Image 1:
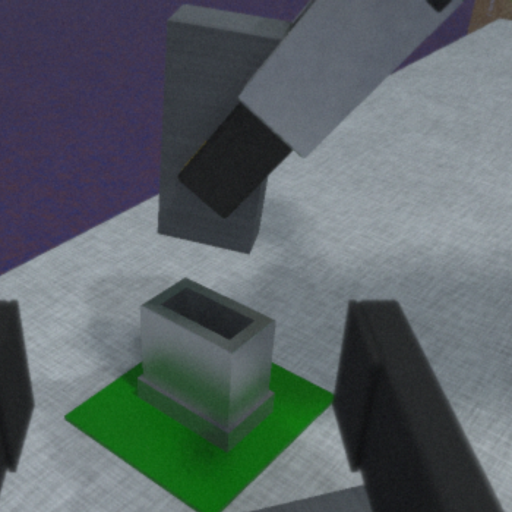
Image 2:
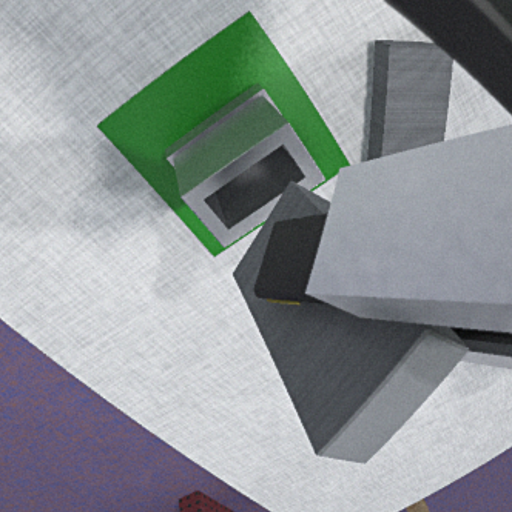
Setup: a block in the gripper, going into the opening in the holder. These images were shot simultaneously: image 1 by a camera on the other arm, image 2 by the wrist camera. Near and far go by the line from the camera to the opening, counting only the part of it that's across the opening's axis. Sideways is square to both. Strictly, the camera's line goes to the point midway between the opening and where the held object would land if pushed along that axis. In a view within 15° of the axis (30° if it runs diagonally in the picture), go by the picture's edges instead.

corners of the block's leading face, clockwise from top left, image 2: (290, 182), (325, 201), (269, 286), (234, 272)

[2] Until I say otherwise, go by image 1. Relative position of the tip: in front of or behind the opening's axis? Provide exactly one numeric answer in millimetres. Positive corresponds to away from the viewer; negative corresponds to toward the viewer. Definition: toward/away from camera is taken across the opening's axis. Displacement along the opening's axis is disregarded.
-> -0.3
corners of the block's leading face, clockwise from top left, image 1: (171, 214), (256, 233), (248, 254), (159, 234)
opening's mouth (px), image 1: (207, 312)
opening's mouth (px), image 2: (255, 188)

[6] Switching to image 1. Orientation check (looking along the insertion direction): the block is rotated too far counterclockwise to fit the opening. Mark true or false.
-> True

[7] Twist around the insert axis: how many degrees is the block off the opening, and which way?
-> 24°, counterclockwise
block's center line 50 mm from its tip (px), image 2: (347, 333)

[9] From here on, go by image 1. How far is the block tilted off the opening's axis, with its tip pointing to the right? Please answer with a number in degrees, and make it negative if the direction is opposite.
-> -4

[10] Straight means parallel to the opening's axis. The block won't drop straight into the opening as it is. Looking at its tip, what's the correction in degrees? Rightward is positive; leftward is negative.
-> +4°
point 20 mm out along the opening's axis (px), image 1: (208, 270)
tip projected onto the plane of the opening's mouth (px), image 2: (255, 188)
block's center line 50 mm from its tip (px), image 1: (222, 101)
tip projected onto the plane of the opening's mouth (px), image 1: (206, 312)
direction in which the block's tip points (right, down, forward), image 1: [-0.07, 0.72, 0.69]
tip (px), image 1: (208, 234)

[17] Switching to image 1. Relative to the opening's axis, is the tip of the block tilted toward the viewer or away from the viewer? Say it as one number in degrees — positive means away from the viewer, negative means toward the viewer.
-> 4

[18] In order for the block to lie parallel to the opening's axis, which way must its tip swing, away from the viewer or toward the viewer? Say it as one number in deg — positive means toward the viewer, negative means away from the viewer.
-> 4
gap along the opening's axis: 36.0 mm
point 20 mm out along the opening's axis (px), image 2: (267, 212)
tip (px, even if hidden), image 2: (280, 236)
